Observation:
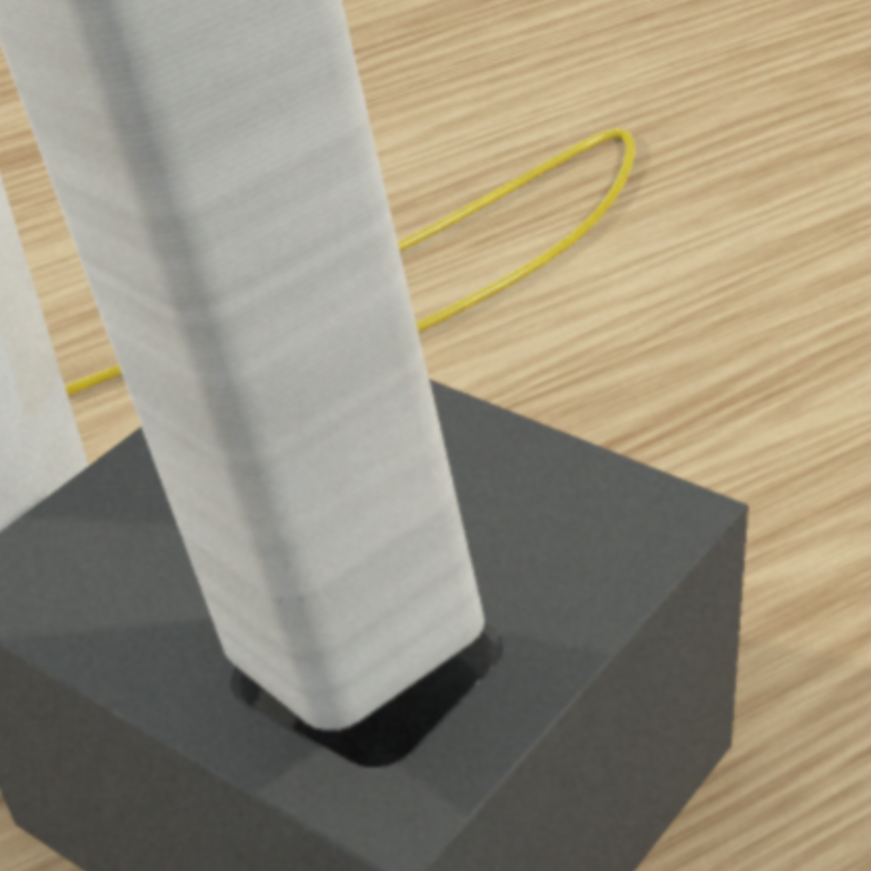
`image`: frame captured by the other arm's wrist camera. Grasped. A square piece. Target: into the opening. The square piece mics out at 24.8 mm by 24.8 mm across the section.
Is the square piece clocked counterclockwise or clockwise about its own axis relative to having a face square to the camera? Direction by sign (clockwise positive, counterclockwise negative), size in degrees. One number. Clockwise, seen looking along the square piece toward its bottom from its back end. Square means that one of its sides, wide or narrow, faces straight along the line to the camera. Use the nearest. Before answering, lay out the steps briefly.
Across its bottom, its midline runs from (278, 692) to (427, 592)
Square to the camera, that would run from (263, 669) to (445, 614)
So it's rolled about 26° counterclockwise
Answer: -26

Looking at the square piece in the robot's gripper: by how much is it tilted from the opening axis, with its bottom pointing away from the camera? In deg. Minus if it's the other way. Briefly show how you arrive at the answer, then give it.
If it were straight, the square piece would be seen about 44° from end-on
It's seen about 51° from end-on
Its back end leans 51 - 44 = 7° farther from the camera, so its bottom points closer to the camera
Answer: -7

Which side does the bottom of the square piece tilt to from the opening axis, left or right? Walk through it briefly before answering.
Bottom at (354, 641)
50 mm back along its center line: (242, 266)
If it were straight, that would be at (294, 283)
The difference has a component of 48.6 px left
At about 10.26 px/mm, that's 48.6 / 10.26 = 4.7 mm
Its back end leans asin(4.7 / 50) = 5° that way, so its bottom points right
Answer: Right

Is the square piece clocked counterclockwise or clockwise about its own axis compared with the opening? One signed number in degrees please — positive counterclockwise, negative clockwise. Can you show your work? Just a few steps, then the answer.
Across its bottom, its midline runs from (278, 692) to (427, 592)
Matched to the opening, that would run from (292, 701) to (413, 585)
So it's rolled about 13° clockwise
Answer: -13

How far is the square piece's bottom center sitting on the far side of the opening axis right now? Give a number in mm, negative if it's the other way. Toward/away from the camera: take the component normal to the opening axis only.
-4.2

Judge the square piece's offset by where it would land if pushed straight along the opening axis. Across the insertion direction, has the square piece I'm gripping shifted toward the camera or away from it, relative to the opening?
It has shifted toward the camera.

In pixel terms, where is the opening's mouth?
(367, 663)

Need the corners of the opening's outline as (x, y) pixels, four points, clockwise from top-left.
(221, 685), (353, 564), (511, 640), (382, 775)

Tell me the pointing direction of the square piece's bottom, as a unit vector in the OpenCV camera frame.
[0.19, 0.77, 0.61]

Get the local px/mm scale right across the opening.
8.1

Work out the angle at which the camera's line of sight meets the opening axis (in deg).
44 degrees

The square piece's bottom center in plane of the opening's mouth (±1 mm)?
No

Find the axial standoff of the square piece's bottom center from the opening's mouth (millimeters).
8.5 mm

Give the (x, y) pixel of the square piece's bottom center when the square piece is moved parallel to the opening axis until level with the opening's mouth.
(363, 689)
